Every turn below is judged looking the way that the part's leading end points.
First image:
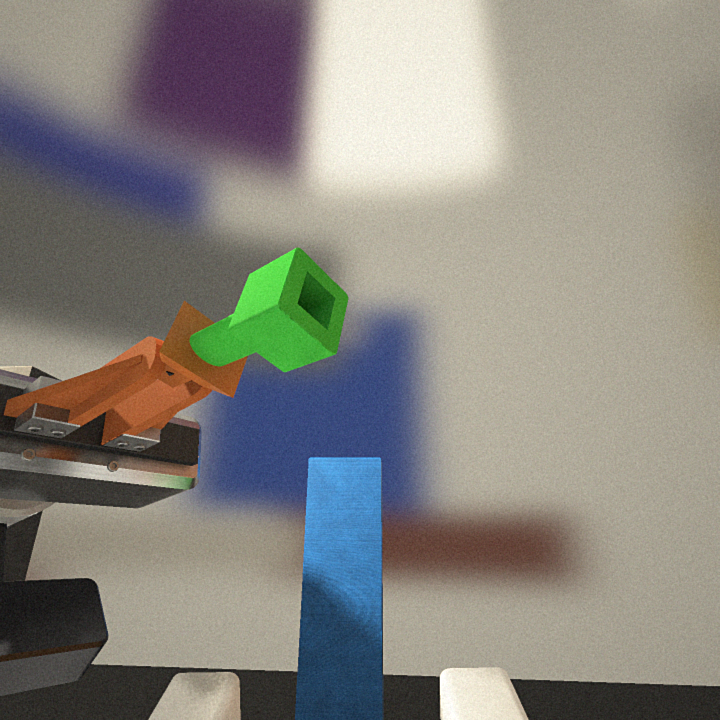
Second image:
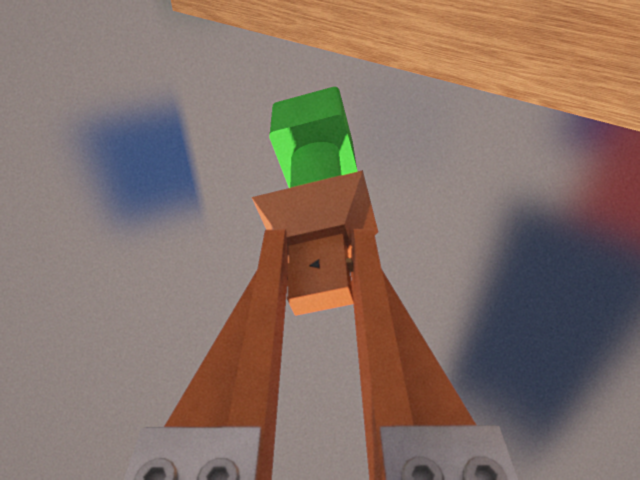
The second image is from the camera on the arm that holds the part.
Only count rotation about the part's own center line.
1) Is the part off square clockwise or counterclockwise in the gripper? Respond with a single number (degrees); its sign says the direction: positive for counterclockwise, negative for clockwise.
15
